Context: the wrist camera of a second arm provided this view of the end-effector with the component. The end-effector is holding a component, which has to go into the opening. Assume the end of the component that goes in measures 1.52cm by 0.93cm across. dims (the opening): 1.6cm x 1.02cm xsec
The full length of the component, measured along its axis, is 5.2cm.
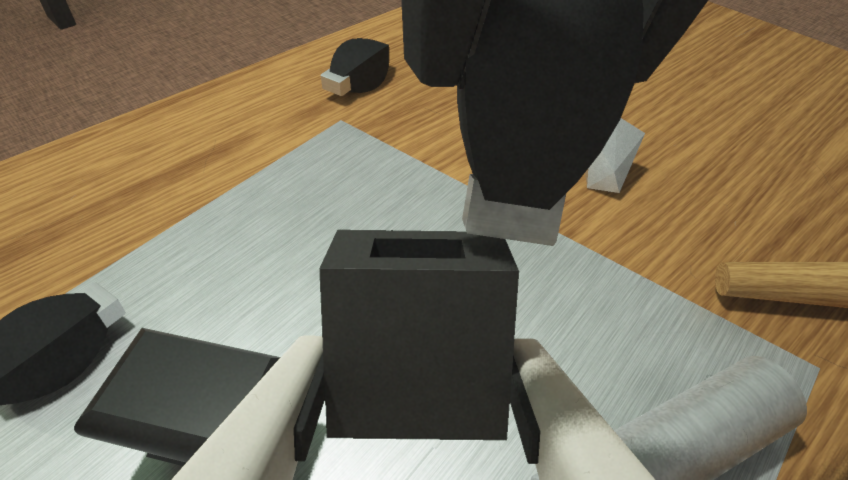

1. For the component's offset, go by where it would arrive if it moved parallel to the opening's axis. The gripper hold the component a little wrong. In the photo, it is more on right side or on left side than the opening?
Right side
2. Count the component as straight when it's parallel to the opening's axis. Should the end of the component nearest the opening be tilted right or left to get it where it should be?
right
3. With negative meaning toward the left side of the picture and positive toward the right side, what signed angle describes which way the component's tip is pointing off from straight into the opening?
-7°
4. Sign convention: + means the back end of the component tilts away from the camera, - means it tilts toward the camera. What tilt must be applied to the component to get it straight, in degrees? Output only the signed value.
-7
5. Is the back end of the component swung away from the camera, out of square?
Yes
